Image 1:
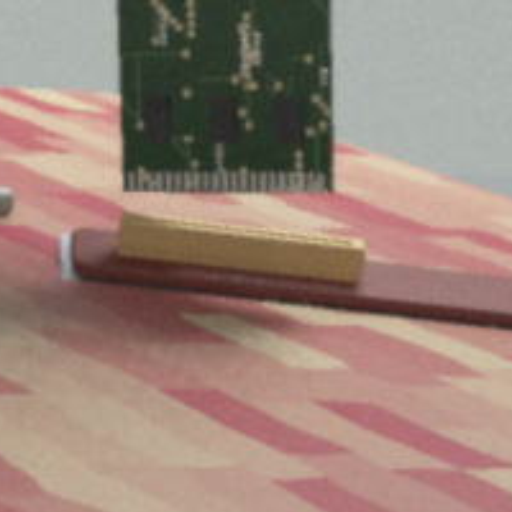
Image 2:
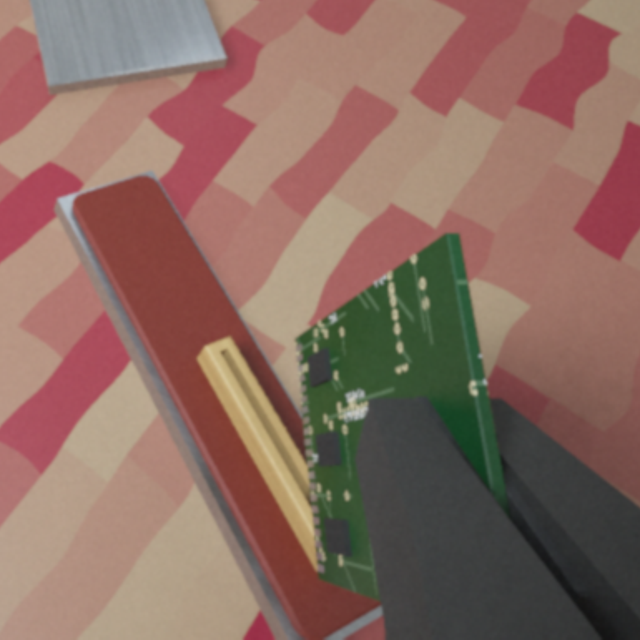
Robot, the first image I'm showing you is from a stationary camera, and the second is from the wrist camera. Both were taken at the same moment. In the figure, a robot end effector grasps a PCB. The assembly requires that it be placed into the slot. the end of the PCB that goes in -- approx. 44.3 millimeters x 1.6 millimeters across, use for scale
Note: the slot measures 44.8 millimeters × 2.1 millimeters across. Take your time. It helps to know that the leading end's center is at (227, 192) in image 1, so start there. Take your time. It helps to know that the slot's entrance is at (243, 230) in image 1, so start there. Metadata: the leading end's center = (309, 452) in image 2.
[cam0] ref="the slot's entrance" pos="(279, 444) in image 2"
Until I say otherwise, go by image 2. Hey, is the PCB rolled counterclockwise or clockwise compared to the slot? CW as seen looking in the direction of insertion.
Clockwise

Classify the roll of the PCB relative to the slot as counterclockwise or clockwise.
Clockwise

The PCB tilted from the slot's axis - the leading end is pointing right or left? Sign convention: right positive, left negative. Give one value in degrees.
7

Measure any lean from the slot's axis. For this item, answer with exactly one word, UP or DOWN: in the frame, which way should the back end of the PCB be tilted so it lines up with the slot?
UP

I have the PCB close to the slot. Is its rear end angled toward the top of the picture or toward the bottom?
Bottom

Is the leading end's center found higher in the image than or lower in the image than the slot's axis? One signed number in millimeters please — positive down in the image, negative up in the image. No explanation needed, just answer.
4

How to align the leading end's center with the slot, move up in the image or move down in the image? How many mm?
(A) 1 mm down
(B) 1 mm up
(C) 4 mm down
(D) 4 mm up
D

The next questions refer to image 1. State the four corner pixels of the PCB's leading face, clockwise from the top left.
(124, 192), (127, 191), (333, 193), (330, 193)

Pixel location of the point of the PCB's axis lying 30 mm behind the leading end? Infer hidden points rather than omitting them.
(223, 40)

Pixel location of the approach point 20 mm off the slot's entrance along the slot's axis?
(258, 134)

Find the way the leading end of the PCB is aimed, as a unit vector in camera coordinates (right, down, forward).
[0.04, 0.97, 0.23]

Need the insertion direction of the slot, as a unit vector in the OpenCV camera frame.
[-0.13, 0.90, 0.42]

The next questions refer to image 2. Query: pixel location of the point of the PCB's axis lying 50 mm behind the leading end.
(429, 432)

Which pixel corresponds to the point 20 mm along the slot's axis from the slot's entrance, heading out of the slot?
(318, 412)

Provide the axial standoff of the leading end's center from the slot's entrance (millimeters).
8 mm

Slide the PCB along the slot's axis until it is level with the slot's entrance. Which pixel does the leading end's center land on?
(294, 463)

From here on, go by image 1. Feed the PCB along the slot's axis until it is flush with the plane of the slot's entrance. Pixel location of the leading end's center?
(221, 229)

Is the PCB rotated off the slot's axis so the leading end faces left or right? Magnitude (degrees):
Right, 10°
